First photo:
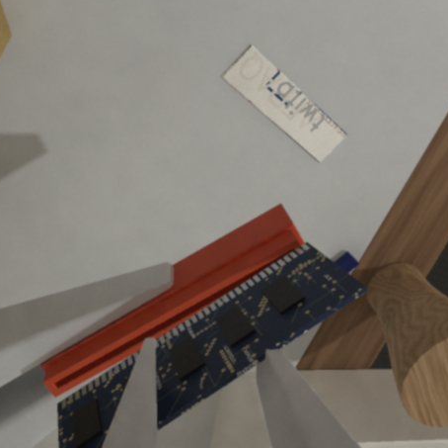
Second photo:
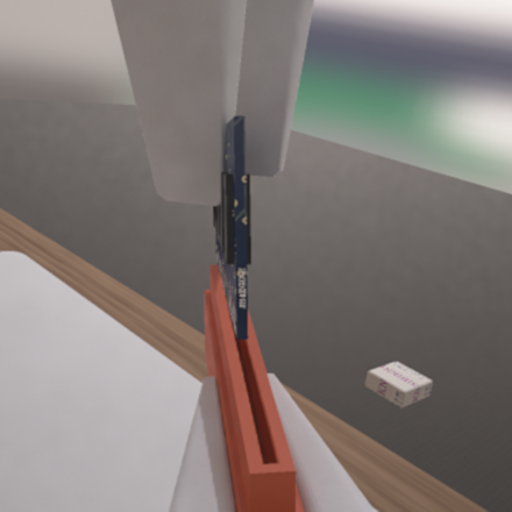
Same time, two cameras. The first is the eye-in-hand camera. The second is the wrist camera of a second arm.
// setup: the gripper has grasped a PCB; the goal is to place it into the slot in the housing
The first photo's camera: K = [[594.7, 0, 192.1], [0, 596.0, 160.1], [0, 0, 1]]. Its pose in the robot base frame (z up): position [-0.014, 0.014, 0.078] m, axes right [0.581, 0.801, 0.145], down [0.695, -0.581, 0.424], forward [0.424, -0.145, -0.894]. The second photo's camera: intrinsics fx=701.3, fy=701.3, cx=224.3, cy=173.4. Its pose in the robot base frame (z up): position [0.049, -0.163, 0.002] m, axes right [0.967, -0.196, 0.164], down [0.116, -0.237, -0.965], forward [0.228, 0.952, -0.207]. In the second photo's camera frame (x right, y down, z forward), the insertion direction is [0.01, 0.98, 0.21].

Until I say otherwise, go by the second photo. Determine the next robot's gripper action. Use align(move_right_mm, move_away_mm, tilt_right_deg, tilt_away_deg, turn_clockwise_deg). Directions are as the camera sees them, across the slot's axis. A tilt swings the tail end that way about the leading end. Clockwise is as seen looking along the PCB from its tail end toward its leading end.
align(2.4, -4.8, 0, -11, -2)

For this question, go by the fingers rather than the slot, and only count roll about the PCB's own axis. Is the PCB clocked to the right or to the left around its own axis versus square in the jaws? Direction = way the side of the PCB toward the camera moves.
right

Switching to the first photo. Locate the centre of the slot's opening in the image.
(173, 320)

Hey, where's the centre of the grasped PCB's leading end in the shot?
(186, 322)

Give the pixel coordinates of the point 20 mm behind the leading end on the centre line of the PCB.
(205, 359)

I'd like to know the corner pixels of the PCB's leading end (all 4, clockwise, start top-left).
(63, 399), (301, 244), (303, 249), (66, 403)

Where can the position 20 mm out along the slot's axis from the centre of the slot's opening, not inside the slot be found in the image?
(176, 362)

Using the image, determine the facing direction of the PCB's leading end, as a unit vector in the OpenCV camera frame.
[-0.24, -0.19, 0.95]

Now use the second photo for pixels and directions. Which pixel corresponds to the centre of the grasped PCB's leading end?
(227, 288)

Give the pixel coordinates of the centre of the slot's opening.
(239, 336)

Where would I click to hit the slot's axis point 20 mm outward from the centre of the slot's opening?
(239, 237)

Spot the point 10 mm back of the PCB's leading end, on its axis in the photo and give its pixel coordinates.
(226, 237)

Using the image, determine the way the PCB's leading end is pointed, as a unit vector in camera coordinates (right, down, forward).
[0.01, 1.00, 0.02]

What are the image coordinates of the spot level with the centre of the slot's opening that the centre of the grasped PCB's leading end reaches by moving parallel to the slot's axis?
(227, 326)

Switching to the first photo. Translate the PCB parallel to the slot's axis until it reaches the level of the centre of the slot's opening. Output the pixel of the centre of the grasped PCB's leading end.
(184, 307)

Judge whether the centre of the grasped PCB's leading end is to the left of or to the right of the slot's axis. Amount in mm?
right, 3.7 mm

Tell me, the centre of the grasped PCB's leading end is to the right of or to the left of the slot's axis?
right
